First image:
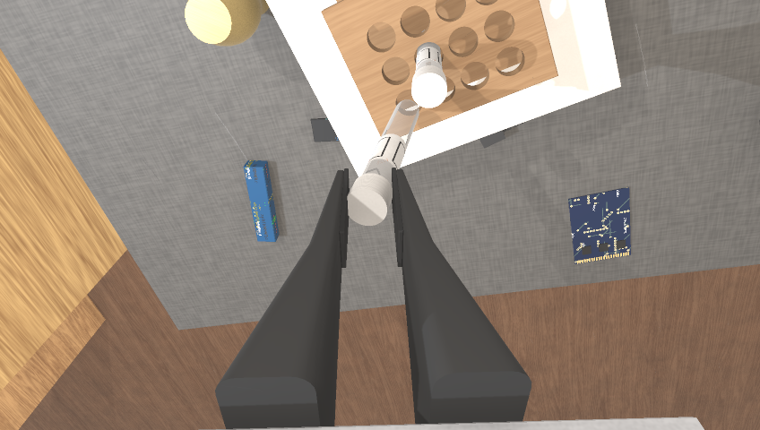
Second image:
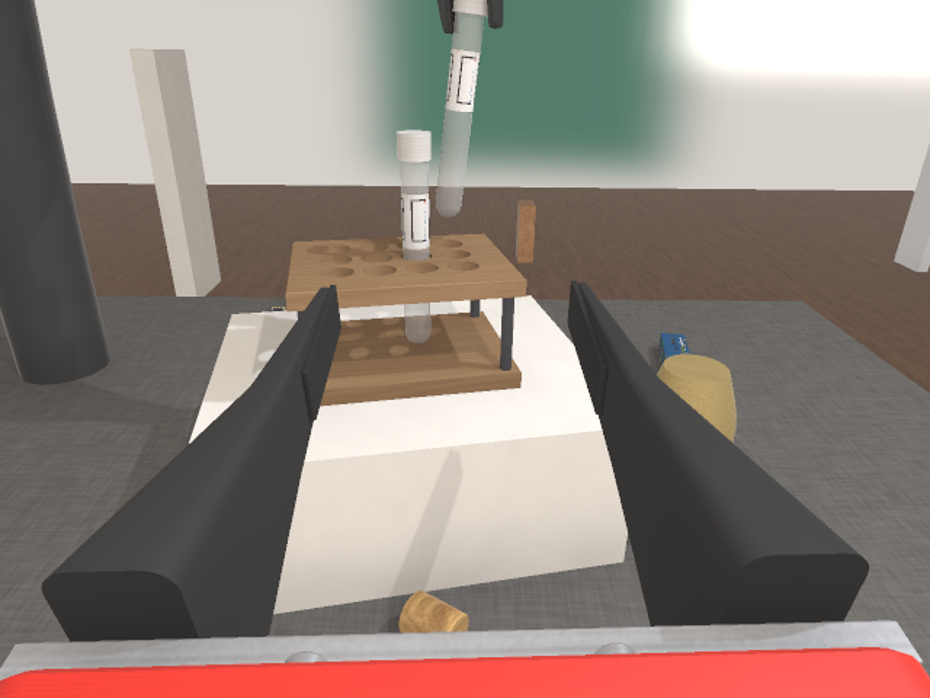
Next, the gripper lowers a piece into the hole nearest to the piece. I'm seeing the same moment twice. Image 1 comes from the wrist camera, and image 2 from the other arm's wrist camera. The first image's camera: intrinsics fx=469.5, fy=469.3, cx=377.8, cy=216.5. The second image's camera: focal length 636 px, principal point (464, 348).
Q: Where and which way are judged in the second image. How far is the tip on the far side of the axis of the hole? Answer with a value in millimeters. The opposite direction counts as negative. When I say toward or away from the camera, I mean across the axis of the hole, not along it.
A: -2

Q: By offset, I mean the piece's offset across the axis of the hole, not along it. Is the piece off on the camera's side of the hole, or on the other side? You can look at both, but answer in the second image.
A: the camera's side

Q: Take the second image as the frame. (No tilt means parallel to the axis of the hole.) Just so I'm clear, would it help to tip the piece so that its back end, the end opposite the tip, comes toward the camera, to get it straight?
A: No

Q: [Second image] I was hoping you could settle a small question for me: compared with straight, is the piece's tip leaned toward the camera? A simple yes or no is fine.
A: No
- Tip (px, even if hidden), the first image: (408, 108)
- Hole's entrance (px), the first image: (409, 102)
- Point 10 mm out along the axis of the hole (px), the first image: (408, 109)
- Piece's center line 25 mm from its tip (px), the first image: (400, 128)
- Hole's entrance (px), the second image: (448, 243)
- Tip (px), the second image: (446, 216)
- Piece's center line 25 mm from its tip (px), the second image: (453, 159)
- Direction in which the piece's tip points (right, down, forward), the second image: [-0.12, 0.89, 0.44]
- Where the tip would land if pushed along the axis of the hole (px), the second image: (447, 244)
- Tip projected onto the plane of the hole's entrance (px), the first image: (409, 99)
